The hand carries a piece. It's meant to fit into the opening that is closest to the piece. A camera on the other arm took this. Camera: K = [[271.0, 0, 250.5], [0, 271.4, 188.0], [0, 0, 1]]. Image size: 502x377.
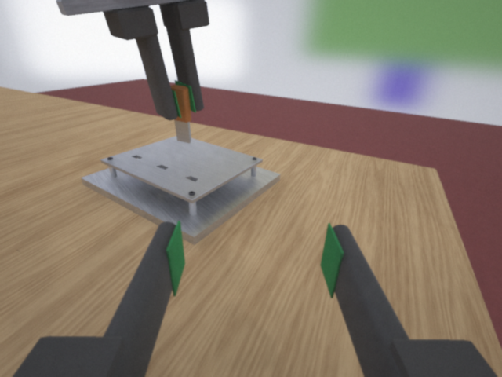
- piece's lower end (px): (185, 140)
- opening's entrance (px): (192, 178)
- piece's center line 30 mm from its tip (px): (180, 99)
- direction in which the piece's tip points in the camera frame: [-0.03, 0.78, 0.62]
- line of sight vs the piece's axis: 62°
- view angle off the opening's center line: 63°
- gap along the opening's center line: 0.029 m
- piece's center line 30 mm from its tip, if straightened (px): (182, 97)
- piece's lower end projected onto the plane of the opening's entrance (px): (187, 177)
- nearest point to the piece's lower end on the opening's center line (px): (189, 142)
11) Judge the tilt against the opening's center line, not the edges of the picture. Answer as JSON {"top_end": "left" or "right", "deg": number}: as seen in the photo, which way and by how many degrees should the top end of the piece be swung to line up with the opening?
{"top_end": "right", "deg": 3}
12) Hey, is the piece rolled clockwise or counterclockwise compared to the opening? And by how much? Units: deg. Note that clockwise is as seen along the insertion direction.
Unclear from this view: somewhere between 11° clockwise and 20° counterclockwise. A closer look or another angle would help.
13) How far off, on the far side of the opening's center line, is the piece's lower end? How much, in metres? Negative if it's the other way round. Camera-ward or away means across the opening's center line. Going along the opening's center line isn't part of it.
0.003
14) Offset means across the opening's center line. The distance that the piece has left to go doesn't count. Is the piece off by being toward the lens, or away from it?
Away from the lens, 3 mm.
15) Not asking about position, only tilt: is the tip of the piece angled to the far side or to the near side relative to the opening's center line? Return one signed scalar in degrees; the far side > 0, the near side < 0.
9
